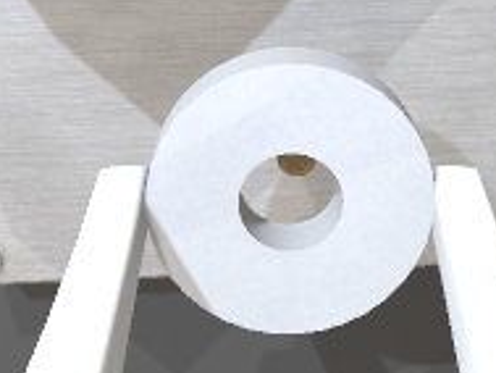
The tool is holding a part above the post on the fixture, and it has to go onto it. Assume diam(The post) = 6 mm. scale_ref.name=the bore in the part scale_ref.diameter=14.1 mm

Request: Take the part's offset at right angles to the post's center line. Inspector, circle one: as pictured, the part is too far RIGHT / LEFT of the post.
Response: Left
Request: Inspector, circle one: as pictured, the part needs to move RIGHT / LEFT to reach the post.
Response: Right
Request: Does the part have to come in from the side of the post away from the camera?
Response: No
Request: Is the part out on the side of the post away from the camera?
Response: No
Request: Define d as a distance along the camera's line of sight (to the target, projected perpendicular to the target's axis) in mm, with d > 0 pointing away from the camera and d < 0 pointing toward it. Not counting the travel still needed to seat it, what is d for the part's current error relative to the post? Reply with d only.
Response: -1
